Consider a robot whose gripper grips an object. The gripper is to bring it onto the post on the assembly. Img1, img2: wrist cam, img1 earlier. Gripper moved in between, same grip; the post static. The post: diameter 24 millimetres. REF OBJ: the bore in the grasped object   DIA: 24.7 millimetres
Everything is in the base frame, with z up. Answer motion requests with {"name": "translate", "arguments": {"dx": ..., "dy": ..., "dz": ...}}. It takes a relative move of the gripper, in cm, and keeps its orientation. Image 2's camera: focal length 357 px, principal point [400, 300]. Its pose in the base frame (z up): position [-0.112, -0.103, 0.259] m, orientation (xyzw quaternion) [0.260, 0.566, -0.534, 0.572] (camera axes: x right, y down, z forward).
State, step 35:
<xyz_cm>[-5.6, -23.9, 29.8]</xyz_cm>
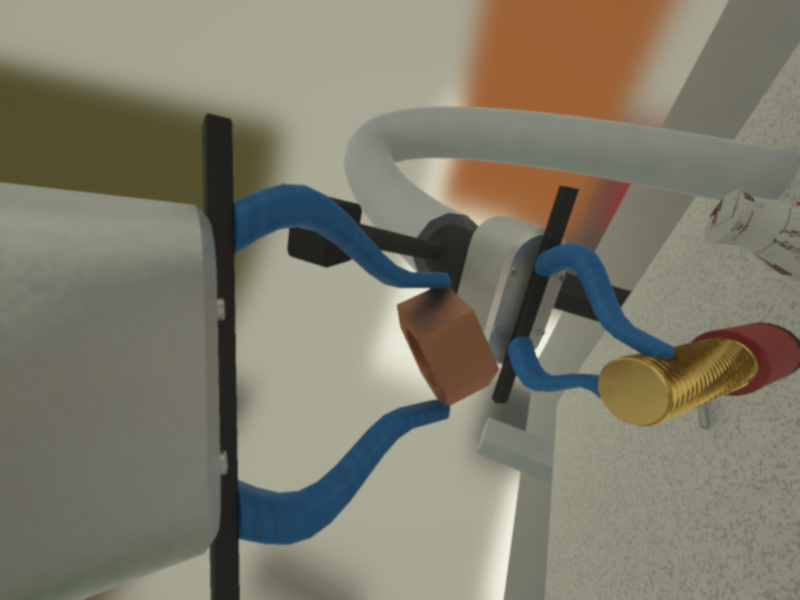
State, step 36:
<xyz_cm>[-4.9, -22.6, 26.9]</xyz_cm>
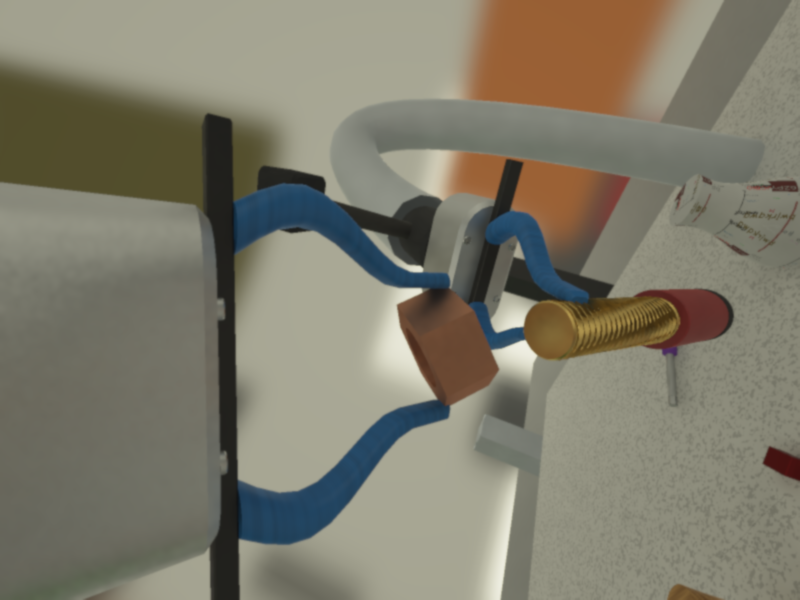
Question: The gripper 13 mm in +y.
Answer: {"name": "translate", "arguments": {"dx": 0.0, "dy": 1.3, "dz": 0.0}}
